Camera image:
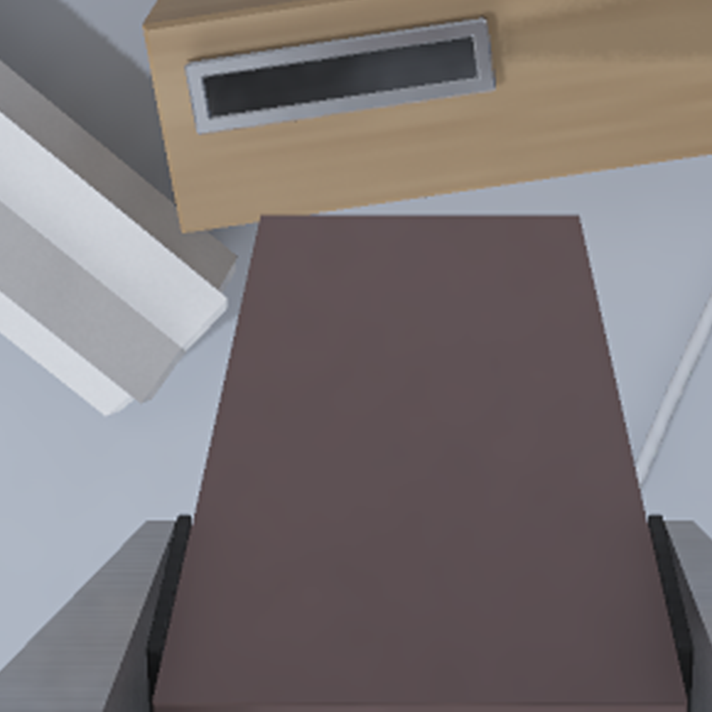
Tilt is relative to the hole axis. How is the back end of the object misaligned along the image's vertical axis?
Tilted down
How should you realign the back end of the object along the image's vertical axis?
Tilt it up
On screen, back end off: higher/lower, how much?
Lower, 4°
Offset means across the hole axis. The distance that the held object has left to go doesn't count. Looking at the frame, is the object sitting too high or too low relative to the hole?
Too low
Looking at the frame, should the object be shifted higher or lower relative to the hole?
Higher
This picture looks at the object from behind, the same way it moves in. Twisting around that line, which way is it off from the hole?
Clockwise.
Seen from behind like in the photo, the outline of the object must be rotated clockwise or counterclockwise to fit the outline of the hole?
counterclockwise
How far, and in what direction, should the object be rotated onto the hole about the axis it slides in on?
8 degrees counterclockwise
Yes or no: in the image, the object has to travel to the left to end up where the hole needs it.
Yes
